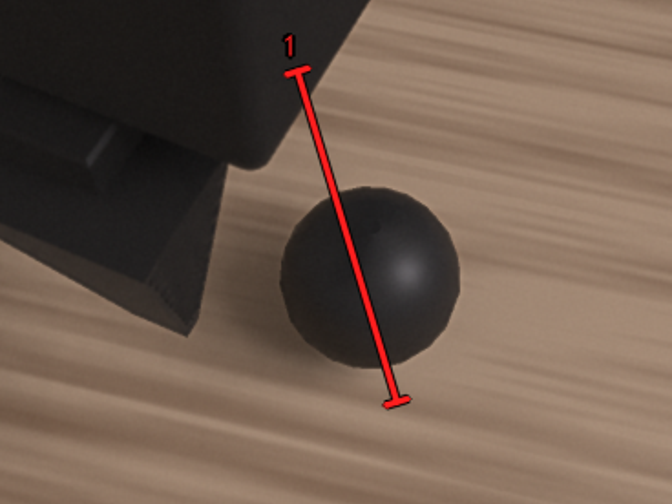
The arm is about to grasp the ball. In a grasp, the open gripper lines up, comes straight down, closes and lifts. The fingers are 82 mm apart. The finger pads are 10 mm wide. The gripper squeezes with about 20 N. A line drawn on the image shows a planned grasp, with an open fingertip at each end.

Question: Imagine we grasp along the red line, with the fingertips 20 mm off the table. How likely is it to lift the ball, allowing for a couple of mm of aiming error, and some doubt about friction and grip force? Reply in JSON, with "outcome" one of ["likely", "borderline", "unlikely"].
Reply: {"outcome": "likely"}
